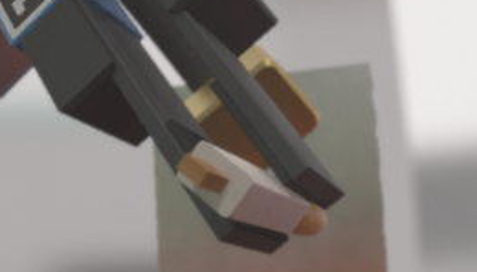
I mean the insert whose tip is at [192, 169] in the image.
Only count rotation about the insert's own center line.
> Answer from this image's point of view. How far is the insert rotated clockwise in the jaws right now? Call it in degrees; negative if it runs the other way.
-15
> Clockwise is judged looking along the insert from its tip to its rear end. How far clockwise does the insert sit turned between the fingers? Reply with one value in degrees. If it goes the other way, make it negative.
-15
